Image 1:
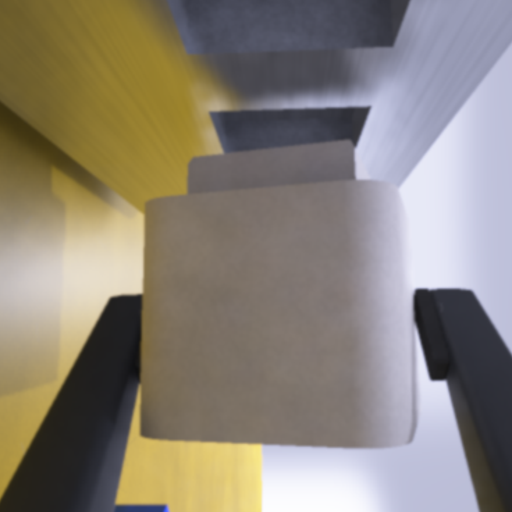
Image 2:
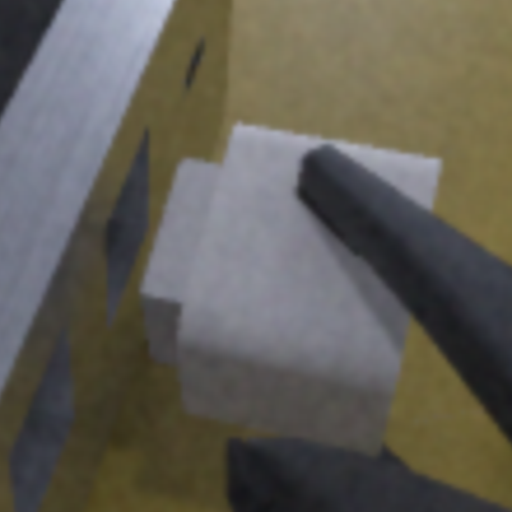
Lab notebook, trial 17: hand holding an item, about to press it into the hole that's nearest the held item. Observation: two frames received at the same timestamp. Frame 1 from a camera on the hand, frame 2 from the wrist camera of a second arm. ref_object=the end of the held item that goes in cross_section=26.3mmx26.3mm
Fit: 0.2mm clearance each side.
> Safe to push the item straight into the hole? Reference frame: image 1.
No. Twist the item 15° clockwise, as seen from its tail end. Move the item 5.8 mm farther from the camera. Then push it straight in.
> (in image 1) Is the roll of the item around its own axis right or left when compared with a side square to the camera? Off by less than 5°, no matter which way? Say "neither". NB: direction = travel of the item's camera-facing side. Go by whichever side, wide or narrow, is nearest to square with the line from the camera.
left
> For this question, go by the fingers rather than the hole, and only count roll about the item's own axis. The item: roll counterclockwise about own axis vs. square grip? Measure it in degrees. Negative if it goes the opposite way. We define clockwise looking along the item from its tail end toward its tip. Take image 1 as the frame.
15
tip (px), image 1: (289, 169)
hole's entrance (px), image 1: (289, 135)
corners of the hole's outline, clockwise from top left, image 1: (208, 111), (371, 105), (353, 154), (225, 158)
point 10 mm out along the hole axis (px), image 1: (290, 188)
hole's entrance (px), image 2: (128, 227)
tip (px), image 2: (164, 261)
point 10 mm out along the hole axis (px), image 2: (183, 238)
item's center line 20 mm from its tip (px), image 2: (279, 285)
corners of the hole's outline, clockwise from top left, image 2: (149, 122), (148, 226), (108, 330), (104, 227)
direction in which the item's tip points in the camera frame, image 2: [-0.95, -0.20, 0.26]
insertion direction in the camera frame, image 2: [-0.95, -0.20, 0.26]
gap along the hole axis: 8.1 mm
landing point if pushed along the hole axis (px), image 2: (119, 251)
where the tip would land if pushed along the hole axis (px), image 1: (288, 124)
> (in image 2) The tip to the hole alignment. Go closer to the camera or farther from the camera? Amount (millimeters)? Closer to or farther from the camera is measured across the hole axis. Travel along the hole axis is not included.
3.7 mm farther
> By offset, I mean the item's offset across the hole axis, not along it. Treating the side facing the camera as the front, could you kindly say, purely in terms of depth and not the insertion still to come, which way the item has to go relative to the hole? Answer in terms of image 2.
Toward the back
